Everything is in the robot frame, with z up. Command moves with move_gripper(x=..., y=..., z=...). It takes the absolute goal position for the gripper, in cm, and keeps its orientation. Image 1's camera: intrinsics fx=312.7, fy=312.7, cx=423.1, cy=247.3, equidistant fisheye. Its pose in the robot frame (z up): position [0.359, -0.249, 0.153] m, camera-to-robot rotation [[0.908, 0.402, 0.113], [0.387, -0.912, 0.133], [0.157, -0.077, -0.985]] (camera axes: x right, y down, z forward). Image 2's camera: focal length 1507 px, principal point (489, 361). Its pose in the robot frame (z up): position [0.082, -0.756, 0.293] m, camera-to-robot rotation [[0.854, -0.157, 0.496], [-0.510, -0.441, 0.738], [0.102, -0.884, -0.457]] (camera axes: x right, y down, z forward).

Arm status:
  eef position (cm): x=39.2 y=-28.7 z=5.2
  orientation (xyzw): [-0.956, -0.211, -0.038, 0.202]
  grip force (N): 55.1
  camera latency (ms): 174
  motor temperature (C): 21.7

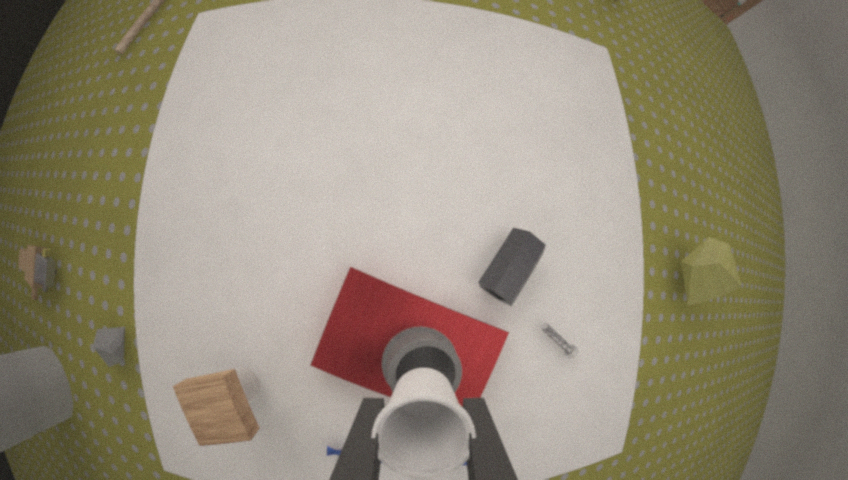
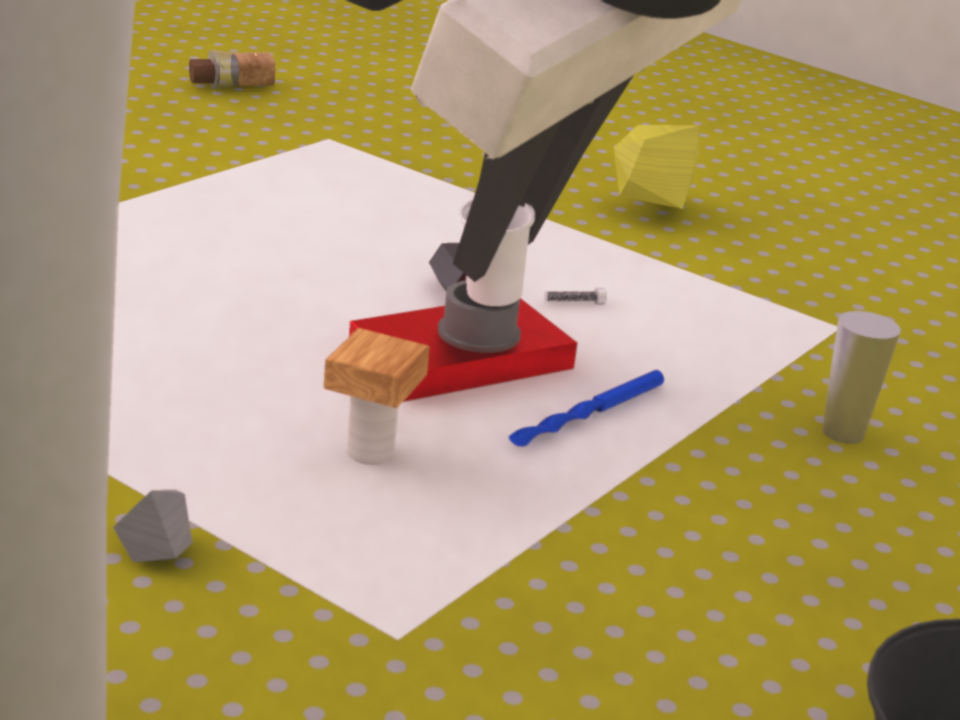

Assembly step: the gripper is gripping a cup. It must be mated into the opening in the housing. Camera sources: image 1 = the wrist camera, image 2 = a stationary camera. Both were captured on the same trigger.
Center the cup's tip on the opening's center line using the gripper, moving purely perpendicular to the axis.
move_gripper(x=39.1, y=-28.0, z=5.2)
